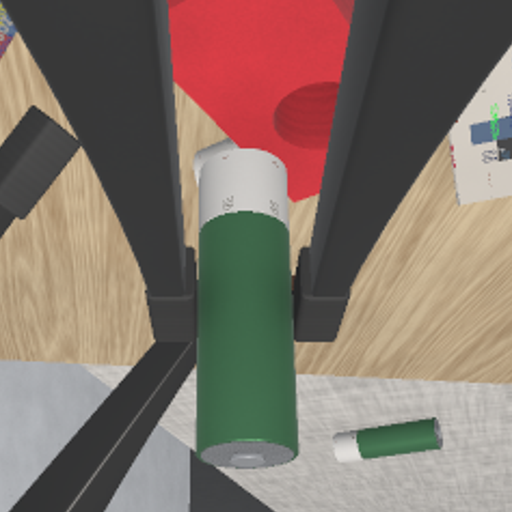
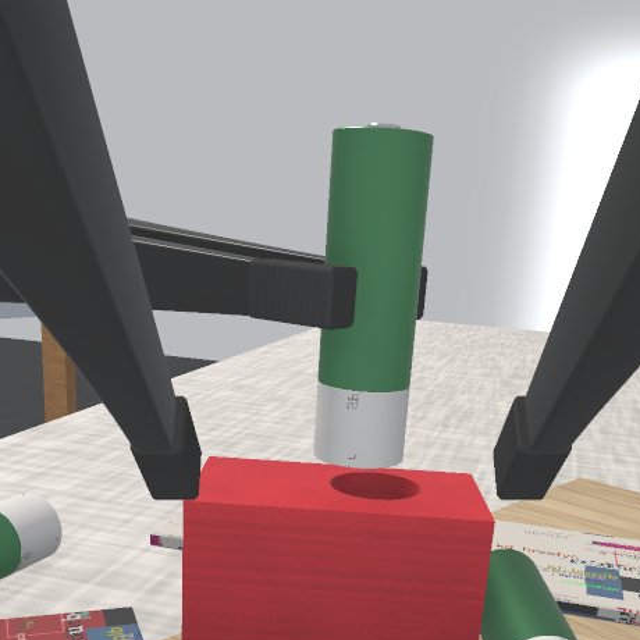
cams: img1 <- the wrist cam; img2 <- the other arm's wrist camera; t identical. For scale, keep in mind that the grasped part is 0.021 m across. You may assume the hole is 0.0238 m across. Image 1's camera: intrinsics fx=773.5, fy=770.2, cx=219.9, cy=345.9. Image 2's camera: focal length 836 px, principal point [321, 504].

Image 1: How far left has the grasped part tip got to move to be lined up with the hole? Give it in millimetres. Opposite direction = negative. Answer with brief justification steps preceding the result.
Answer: Tip at [243, 174], hole at [322, 117]
Gap along the axis ≈ 12.5 mm
Pushed straight in, it lands at [242, 133]
Its miss has a component of 80.7 px left
Scale that way ≈ 4.12 px/mm
Offset = 80.7 / 4.12 = 19.6 mm
Answer: -19.6

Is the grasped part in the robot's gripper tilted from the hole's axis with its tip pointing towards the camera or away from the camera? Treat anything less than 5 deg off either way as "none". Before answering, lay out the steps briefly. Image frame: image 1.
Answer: Tip at [243, 174]
50 mm back along its center line: [245, 365]
If it were straight, that would be at [245, 365]
The difference has a component of 0.0 px towards the camera
At about 1.83 px/mm, that's 0.0 / 1.83 = 0.0 mm
Its back end leans asin(0.0 / 50) = 0° that way
Answer: none

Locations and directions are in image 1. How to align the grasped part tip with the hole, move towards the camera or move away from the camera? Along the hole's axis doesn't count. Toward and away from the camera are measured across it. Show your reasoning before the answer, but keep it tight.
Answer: Image 1: tip at [243, 174], hole at [322, 117]
Image 2: tip at [357, 457], hole at [375, 485]
Let g be the gap along the axis, d the offset away from image 1's camera, and s the offset to the right in image 1
s ≈ -19.6 mm
In image 1 it looks 11.1 mm out along the axis: 0.76 g + 0.65 d + 0.04 s = 11.1
In image 2 it looks 6.3 mm out along the axis: 0.96 g - 0.12 d + 0.27 s = 6.3
Solving: g = 12.5 mm, d = 3.6 mm
Answer: Towards
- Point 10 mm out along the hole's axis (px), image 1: [324, 151]
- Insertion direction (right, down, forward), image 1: [0.00, -0.91, 0.41]
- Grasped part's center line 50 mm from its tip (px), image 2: [375, 233]
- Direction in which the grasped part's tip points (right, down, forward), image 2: [-0.06, 0.95, 0.32]
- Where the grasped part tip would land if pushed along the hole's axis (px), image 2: [354, 507]
